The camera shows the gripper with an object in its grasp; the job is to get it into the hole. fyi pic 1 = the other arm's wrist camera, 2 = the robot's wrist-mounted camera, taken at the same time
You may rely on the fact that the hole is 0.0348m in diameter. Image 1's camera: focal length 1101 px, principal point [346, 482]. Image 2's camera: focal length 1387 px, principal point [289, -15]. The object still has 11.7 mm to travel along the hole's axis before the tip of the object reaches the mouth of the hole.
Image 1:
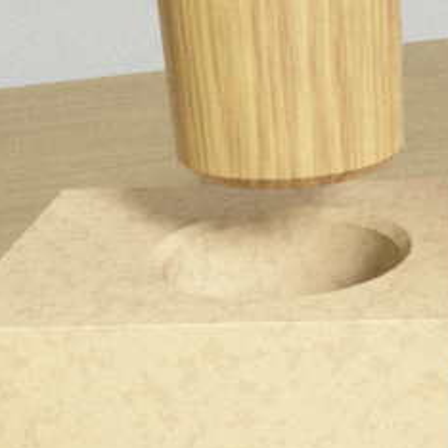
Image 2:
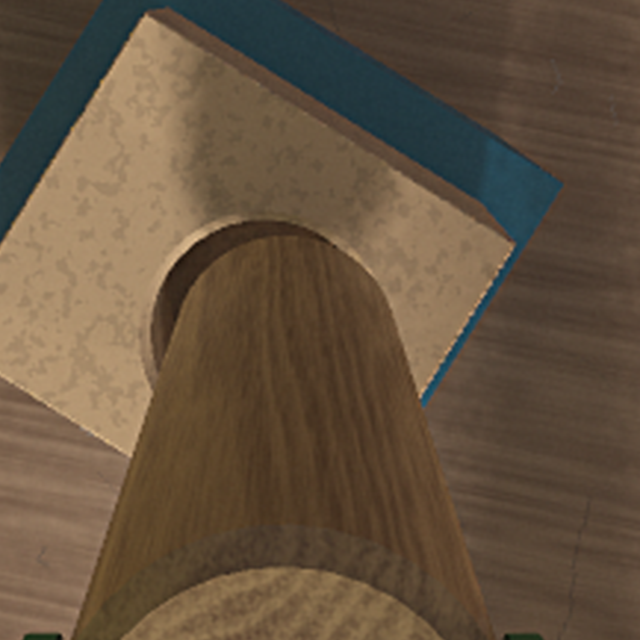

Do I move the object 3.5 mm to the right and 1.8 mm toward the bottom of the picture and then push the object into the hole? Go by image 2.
Not yet. That move goes the wrong way. Move the object 3.5 mm to the left and 1.8 mm toward the bottom of the picture. Then slide it straight in.
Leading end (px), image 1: [290, 159]
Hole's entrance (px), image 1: [280, 248]
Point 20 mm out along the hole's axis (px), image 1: [268, 105]
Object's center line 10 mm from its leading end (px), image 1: [285, 86]
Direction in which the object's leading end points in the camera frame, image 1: [0.04, 0.85, 0.53]
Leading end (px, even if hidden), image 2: [286, 343]
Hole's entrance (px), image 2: [263, 335]
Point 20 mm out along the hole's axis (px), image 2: [260, 372]
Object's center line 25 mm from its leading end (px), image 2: [285, 395]
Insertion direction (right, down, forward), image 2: [0.00, 0.00, 1.00]
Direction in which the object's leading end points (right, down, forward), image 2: [0.00, 0.00, 1.00]
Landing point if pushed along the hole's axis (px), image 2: [286, 324]
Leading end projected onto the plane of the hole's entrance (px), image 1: [296, 240]
